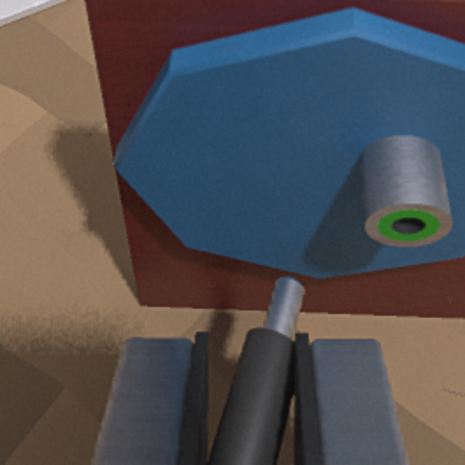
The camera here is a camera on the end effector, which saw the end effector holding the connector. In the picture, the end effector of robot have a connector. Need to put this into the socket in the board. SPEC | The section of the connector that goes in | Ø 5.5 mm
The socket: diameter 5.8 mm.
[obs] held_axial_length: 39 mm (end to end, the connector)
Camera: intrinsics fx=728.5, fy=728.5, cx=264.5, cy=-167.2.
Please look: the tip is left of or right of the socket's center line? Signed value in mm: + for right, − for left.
-21.2

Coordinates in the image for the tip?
[291, 282]

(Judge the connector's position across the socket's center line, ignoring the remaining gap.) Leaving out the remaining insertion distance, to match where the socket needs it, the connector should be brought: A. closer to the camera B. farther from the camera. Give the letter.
A

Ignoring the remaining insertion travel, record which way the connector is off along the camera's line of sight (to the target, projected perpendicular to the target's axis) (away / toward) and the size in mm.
Away, 18.7 mm

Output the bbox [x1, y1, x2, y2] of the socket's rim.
[391, 217, 425, 234]

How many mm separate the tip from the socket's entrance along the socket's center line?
0.7 mm

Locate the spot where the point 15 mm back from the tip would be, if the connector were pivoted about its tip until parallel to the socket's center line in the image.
[291, 379]

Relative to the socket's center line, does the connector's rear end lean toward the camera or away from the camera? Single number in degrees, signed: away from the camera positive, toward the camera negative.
-7

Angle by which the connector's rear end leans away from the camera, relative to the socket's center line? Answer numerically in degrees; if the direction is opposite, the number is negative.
-7

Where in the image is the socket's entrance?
[408, 225]

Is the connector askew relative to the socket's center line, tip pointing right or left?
right

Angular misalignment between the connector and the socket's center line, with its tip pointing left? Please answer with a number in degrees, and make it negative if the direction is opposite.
-15

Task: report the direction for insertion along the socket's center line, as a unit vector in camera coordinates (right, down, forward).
[0.03, -0.58, 0.81]

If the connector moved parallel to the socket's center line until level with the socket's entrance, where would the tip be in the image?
[291, 278]

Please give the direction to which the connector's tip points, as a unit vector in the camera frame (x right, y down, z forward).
[0.30, -0.48, 0.83]
